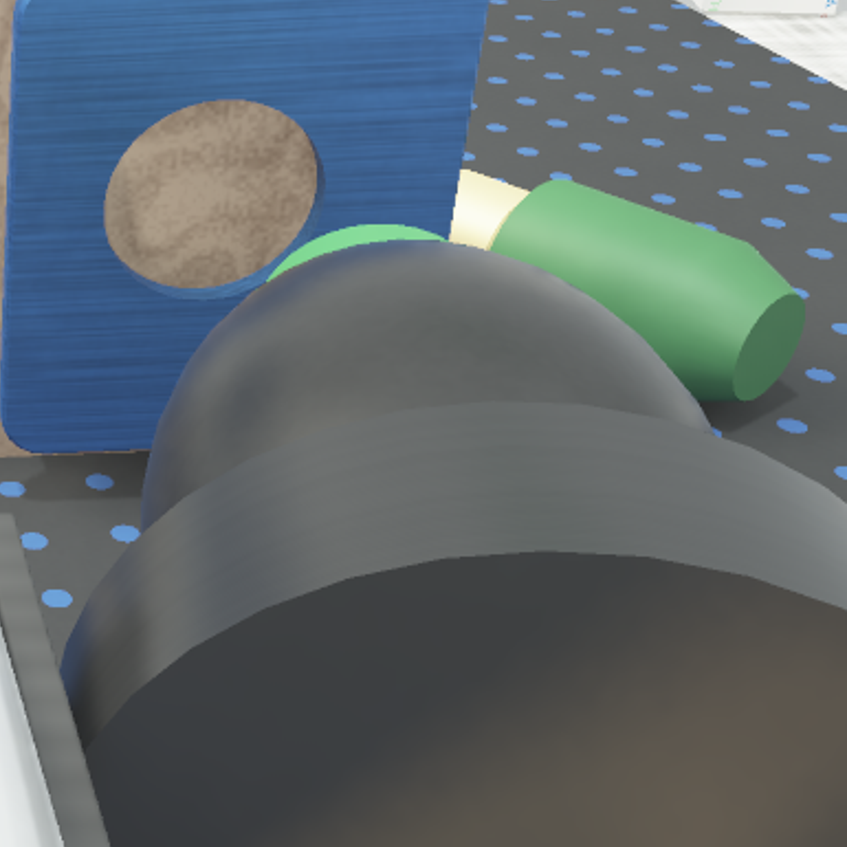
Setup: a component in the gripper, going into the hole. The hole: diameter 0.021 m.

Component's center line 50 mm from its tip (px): (479, 760)

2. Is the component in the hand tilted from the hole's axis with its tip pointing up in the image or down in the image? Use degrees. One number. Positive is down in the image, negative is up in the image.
-1

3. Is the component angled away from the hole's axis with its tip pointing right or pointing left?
Right
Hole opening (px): (214, 202)
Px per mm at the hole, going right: 10.5
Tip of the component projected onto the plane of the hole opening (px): (265, 179)
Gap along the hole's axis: 28.5 mm

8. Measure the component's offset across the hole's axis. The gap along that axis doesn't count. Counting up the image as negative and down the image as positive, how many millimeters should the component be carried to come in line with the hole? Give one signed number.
+2.4 mm

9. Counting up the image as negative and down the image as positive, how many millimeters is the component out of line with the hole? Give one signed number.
-2.4 mm
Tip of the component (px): (371, 322)
